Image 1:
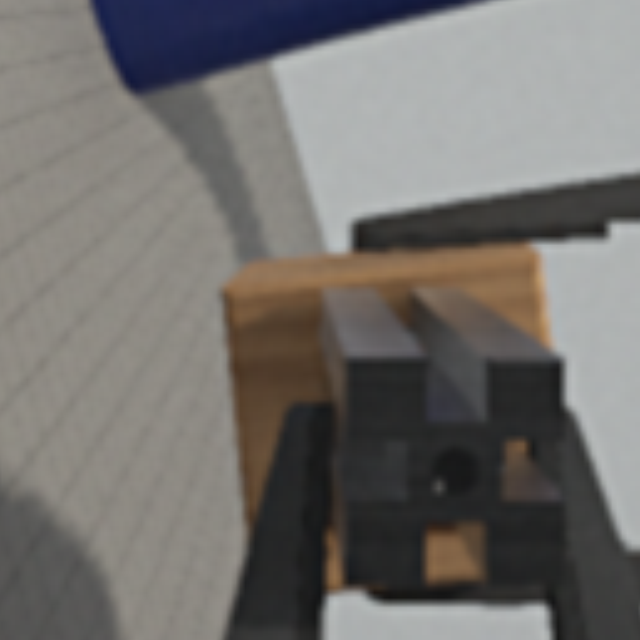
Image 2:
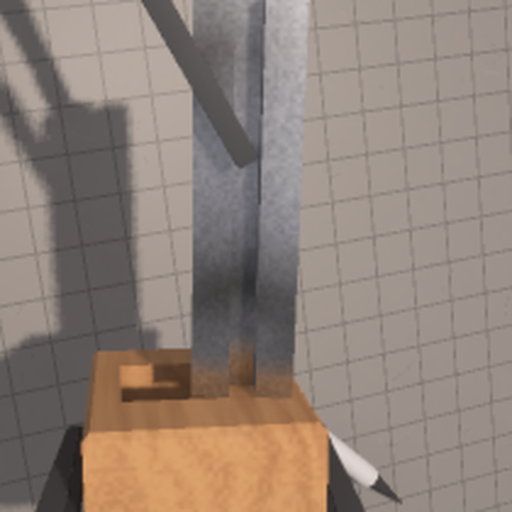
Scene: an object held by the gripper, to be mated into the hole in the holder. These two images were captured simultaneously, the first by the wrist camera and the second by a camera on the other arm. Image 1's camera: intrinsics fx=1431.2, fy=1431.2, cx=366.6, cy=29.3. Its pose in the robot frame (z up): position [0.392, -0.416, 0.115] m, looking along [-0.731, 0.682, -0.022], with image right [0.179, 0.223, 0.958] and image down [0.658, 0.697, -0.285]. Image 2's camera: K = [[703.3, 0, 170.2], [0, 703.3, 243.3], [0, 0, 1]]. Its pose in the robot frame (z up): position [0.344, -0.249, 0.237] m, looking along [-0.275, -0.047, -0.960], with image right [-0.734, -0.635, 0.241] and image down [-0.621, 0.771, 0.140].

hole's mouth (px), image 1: x=394, y=467
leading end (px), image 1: x=390, y=359
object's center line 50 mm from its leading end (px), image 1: x=426, y=420
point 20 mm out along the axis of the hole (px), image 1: x=395, y=502
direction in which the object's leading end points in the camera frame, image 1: [-0.06, 0.10, 0.99]
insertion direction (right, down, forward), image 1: [0.01, 0.08, 1.00]
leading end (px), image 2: x=239, y=375
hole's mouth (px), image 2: x=168, y=381
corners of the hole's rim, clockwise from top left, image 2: x=120, y=366, x=209, y=362, x=221, y=397, x=120, y=402
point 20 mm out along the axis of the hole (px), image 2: x=166, y=290
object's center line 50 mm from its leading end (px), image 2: x=244, y=139
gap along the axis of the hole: 1 mm
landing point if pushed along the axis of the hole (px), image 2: x=239, y=380
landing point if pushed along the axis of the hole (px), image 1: x=390, y=358
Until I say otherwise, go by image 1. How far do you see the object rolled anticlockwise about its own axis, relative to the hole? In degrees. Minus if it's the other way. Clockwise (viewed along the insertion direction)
-6.9
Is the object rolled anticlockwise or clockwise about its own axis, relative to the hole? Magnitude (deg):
clockwise, 6.9°
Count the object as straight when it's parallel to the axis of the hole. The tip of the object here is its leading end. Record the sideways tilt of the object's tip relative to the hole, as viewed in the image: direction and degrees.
Left, 4.1°
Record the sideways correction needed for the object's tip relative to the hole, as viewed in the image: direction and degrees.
Right, 4.1°
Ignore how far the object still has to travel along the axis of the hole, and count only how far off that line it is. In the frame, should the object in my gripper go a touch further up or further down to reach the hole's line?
down
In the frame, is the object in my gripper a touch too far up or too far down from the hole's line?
up
